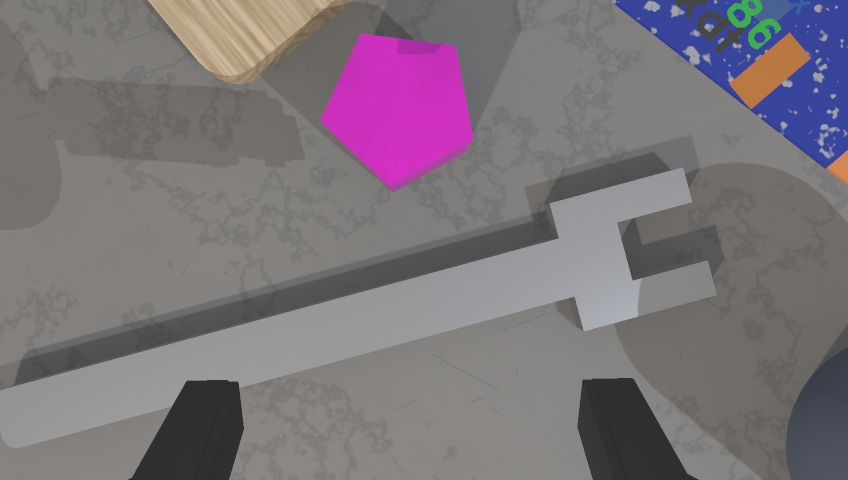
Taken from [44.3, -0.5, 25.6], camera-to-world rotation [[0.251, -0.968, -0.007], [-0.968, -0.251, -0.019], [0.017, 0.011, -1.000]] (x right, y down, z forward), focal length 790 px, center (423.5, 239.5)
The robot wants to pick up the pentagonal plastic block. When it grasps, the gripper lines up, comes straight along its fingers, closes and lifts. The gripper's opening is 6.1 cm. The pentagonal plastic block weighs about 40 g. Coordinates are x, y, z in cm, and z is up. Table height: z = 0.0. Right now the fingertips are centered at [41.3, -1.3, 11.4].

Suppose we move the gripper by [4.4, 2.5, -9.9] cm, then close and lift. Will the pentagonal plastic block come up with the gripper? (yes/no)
no

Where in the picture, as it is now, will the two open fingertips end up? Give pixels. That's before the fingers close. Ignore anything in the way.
[267, 173] and [467, 173]

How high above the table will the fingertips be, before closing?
1.5 cm

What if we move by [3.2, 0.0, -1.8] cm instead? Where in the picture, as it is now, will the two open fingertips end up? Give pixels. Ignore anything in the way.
[300, 231] and [600, 230]

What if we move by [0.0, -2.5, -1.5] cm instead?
[378, 418] and [682, 417]

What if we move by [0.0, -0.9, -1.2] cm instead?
[301, 403] and [612, 401]
